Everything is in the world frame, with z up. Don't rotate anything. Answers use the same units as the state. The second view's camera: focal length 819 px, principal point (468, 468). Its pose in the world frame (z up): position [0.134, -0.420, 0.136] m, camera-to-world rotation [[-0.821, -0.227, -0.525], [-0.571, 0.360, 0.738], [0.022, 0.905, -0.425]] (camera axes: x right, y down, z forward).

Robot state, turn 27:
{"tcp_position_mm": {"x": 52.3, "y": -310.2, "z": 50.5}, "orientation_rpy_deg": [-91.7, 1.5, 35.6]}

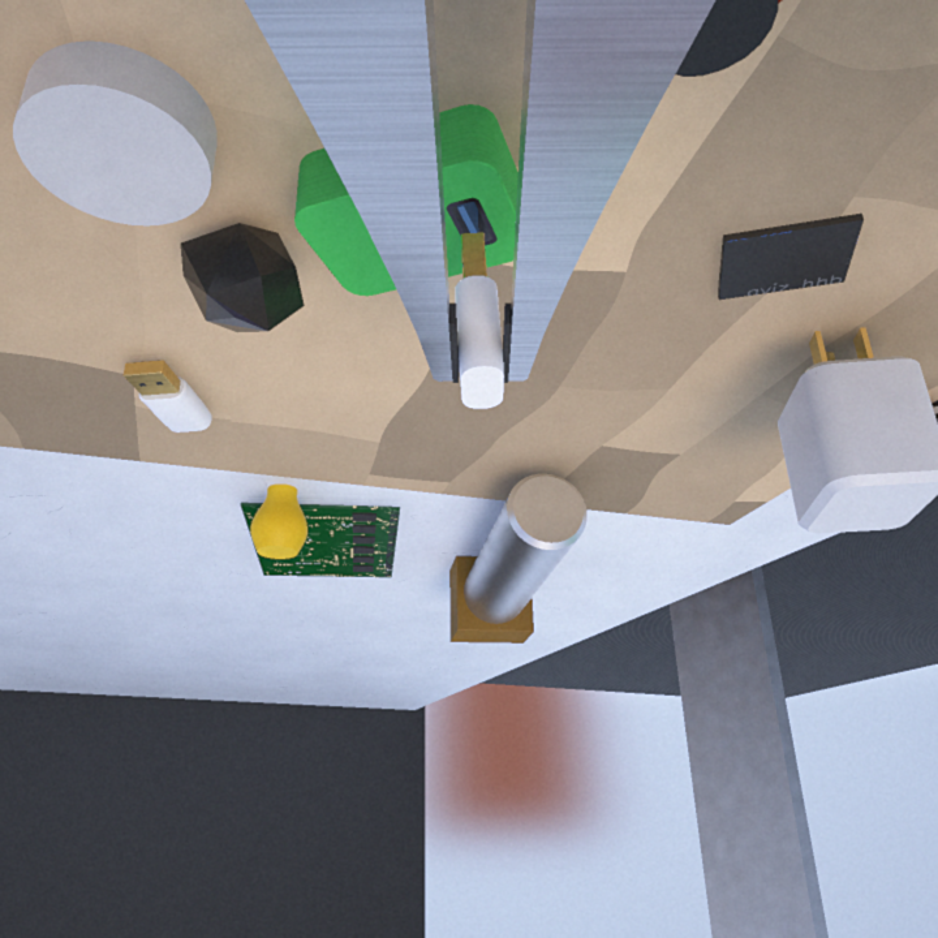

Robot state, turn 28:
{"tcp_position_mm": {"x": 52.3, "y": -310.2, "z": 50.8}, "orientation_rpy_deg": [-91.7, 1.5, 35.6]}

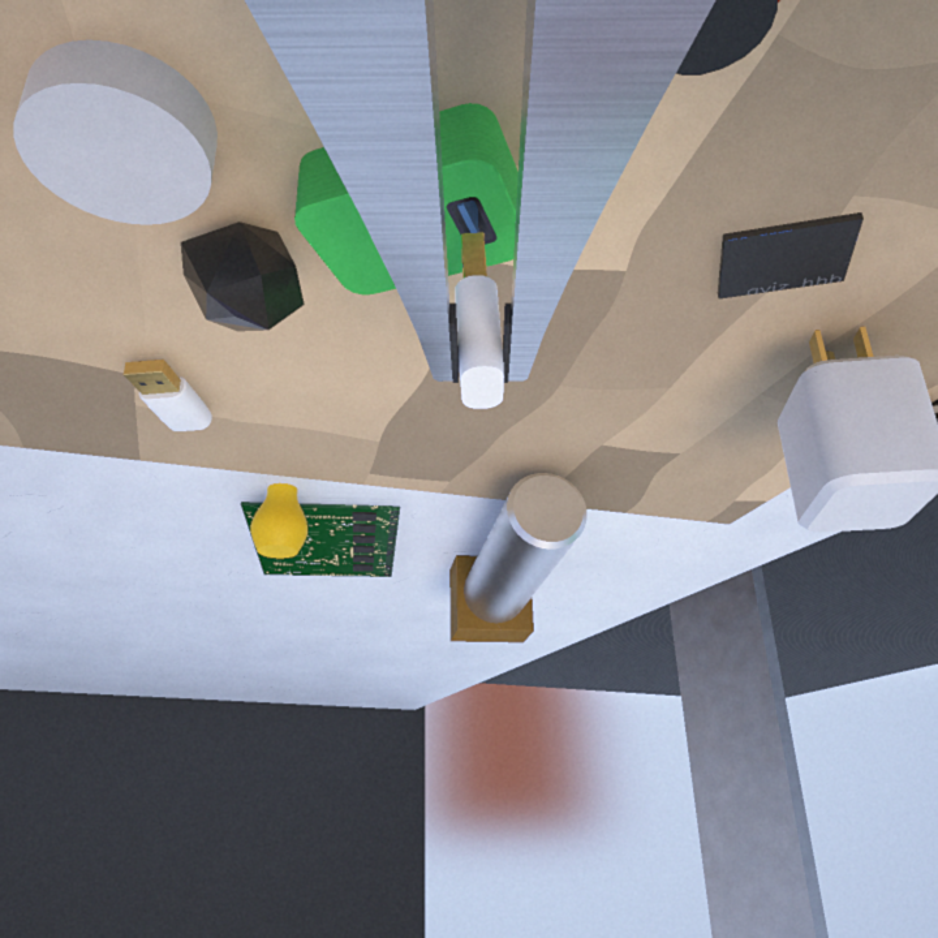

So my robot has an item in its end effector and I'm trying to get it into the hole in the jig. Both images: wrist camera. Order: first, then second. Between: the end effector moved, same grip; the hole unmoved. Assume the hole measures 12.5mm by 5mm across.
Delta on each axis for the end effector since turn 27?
{"x": 0.0, "y": 0.0, "z": 0.3}

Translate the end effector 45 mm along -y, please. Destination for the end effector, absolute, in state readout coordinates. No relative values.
{"x": 52.3, "y": -355.2, "z": 50.8}
